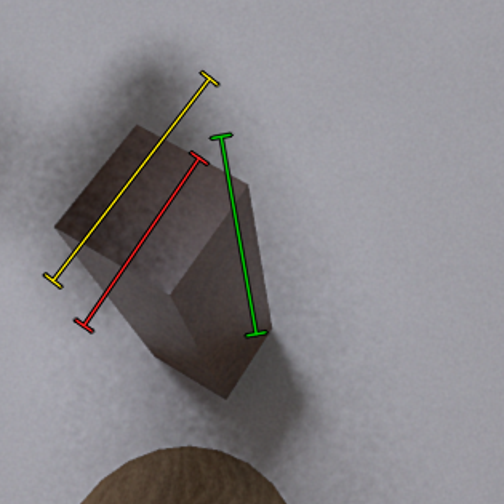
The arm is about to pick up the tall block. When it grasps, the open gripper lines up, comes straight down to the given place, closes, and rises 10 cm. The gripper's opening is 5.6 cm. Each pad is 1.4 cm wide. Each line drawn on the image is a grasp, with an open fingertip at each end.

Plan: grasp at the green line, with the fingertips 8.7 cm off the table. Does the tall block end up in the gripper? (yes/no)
no
